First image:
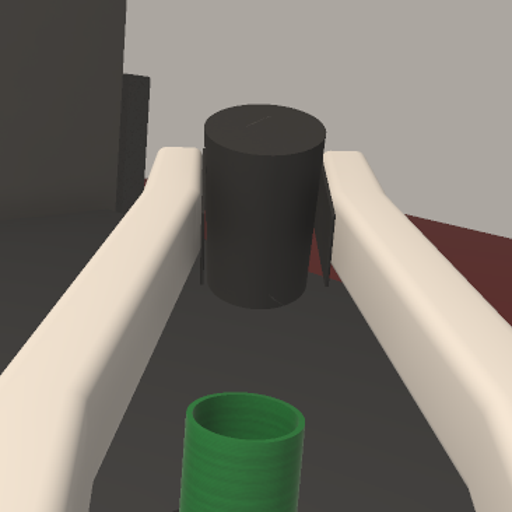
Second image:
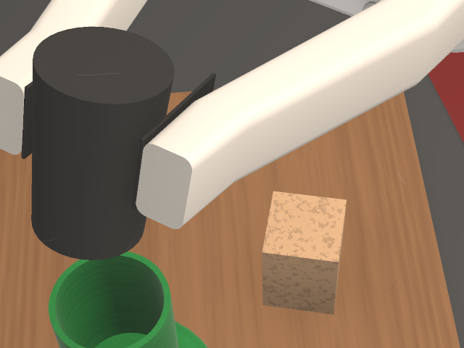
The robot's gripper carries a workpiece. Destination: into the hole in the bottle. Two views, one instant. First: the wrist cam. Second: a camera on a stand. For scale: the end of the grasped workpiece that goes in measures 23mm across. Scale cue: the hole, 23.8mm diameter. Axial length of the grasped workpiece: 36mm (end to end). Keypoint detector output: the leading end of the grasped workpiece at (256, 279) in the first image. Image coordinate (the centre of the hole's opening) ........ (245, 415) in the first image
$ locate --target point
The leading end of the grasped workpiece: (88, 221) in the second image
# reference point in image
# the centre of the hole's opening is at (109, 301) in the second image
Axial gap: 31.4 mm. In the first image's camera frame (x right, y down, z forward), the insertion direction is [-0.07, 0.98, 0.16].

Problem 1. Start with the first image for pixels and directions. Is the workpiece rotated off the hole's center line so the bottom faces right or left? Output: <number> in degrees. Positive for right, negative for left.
1
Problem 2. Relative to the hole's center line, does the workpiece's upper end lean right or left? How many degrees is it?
1° left
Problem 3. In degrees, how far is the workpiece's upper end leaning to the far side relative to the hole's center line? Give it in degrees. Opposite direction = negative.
-19
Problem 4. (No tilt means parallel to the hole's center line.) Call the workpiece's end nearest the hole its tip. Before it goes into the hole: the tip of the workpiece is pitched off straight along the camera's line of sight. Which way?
Away from the lens
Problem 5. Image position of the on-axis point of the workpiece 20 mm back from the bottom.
(261, 199)
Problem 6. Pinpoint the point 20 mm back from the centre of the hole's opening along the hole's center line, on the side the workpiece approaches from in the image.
(252, 330)
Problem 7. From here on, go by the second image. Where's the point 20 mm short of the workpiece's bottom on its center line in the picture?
(96, 138)
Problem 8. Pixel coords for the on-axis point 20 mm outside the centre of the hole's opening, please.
(97, 252)
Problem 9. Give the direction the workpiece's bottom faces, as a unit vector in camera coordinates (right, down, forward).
[-0.16, 0.78, 0.61]
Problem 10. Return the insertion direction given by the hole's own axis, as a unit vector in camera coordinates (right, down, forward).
[0.03, 0.60, 0.80]
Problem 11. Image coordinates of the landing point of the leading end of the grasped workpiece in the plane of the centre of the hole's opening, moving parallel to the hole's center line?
(108, 302)
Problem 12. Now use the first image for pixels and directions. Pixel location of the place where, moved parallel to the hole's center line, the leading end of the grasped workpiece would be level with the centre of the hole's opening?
(245, 415)
